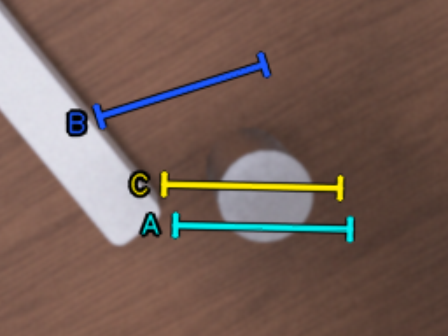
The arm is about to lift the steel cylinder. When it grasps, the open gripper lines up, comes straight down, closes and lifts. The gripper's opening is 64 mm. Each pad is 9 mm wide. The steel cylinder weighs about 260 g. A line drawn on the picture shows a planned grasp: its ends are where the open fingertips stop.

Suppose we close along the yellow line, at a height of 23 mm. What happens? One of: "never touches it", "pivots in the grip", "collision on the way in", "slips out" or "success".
success
